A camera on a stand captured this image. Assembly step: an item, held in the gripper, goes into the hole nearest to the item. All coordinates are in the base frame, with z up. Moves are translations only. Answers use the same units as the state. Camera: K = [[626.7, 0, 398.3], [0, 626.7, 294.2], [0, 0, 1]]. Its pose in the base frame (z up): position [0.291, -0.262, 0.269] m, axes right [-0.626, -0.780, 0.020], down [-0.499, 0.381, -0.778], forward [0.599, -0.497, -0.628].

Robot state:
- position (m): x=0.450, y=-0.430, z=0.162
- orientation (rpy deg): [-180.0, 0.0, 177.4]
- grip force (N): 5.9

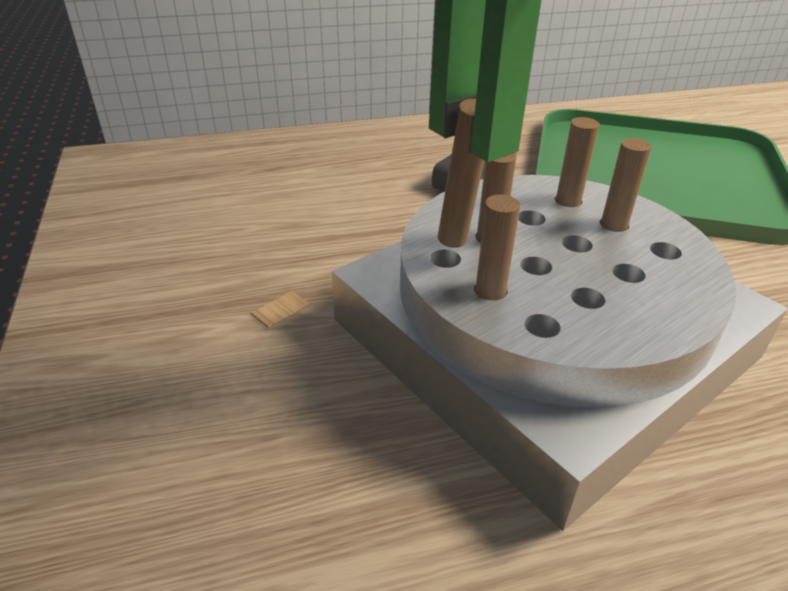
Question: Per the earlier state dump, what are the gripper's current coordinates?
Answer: x=0.450, y=-0.430, z=0.162
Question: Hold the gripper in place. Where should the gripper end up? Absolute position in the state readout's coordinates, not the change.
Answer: x=0.450, y=-0.430, z=0.162
